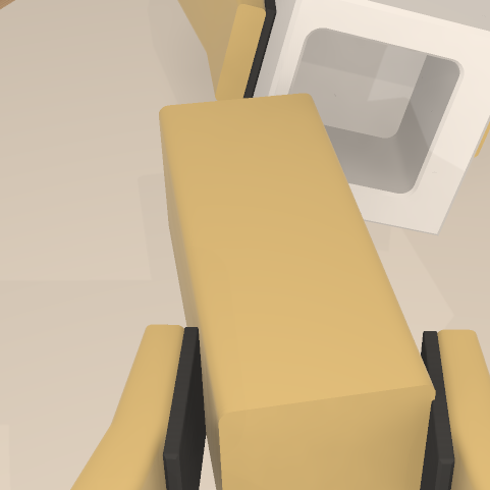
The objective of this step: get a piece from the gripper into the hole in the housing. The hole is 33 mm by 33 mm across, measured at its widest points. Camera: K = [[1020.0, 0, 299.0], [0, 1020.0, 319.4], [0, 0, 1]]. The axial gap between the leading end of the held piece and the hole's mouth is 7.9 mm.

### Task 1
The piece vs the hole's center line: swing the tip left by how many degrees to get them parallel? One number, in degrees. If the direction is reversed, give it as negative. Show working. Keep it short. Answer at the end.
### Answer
Tip at (238, 165)
50 mm back along its center line: (283, 323)
If it were straight, that would be at (246, 318)
The difference has a component of 35.4 px right
At about 5.83 px/mm, that's 35.4 / 5.83 = 6.1 mm
Its tail end leans asin(6.1 / 50) = 7° that way, so its tip points left
Answer: -7

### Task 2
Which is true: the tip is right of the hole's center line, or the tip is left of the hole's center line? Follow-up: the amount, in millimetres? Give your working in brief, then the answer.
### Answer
Tip at (238, 165), hole at (364, 118)
Gap along the axis ≈ 7.9 mm
Pushed straight in, it lands at (237, 146)
Its miss has a component of 129.2 px left
Scale that way ≈ 4.7 px/mm
Offset = 129.2 / 4.7 = 27.5 mm
Answer: 27.5 mm left

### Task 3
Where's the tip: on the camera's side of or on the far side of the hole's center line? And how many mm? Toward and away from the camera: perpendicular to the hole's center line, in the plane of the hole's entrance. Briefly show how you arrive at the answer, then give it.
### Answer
Tip at (238, 165), hole at (364, 118)
Gap along the axis ≈ 7.9 mm
Pushed straight in, it lands at (237, 146)
Its miss has a component of 8.4 px away from the camera
Scale that way ≈ 4.15 px/mm
Offset = 8.4 / 4.15 = 2.0 mm
Answer: 2.0 mm to the far side

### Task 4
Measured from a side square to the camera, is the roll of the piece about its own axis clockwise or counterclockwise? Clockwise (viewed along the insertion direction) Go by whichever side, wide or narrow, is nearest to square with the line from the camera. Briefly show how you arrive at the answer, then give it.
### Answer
Across its tip, its midline runs from (163, 173) to (311, 158)
Square to the camera, that would run from (166, 185) to (310, 145)
So it's rolled about 12° clockwise
Answer: clockwise

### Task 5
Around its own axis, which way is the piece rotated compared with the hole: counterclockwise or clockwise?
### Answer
counterclockwise

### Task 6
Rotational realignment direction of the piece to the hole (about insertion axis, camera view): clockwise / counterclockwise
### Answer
clockwise

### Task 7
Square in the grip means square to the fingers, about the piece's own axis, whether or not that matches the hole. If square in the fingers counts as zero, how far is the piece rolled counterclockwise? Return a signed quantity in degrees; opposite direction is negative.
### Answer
0

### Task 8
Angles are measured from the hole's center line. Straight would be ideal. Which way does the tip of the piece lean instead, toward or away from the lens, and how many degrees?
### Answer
Toward the lens, 3°
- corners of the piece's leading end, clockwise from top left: (157, 106), (313, 92), (310, 218), (169, 233)
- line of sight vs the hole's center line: 30°
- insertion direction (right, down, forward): [-0.07, -0.64, 0.77]
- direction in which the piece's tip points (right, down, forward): [-0.20, -0.65, 0.73]
